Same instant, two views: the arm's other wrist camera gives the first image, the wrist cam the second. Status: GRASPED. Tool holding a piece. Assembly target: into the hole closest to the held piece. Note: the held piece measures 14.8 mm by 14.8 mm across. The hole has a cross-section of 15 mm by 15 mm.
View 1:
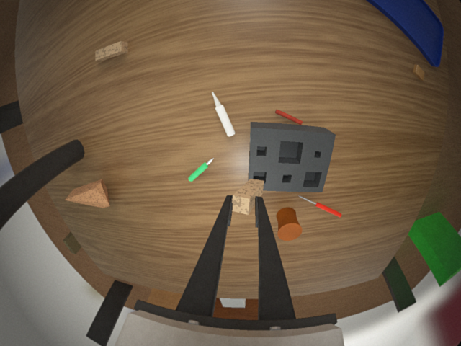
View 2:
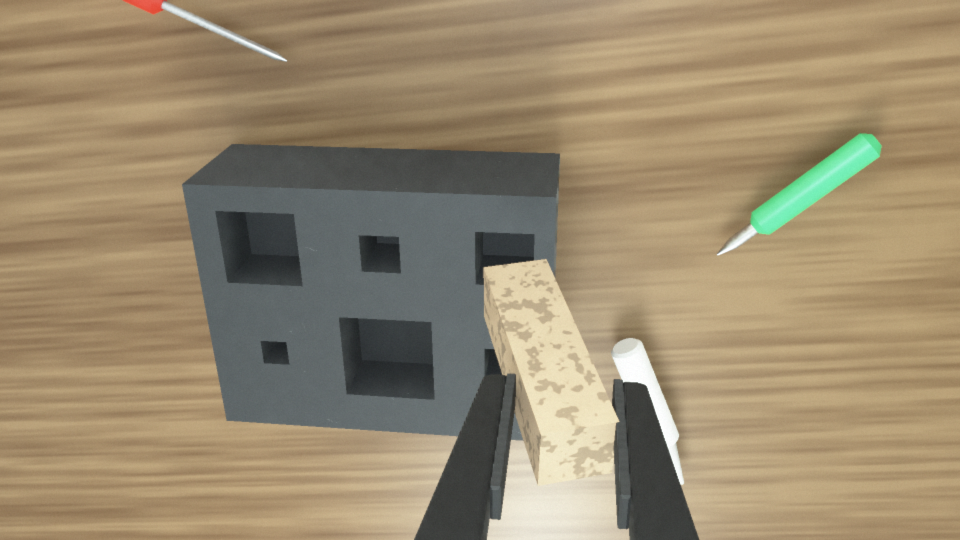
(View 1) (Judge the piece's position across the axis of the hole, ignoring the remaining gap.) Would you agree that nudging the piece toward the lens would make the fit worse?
No
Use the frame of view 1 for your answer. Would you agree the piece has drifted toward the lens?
No
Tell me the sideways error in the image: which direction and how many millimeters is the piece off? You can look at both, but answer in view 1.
Left, 4.1 mm
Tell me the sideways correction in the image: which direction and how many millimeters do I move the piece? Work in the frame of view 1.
Right, 4.1 mm
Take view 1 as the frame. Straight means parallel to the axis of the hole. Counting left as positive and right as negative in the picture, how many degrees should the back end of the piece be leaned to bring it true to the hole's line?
-16°
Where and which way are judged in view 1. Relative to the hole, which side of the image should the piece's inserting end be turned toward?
Left
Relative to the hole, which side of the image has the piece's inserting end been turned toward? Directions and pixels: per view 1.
Right
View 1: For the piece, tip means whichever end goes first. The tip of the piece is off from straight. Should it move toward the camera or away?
toward
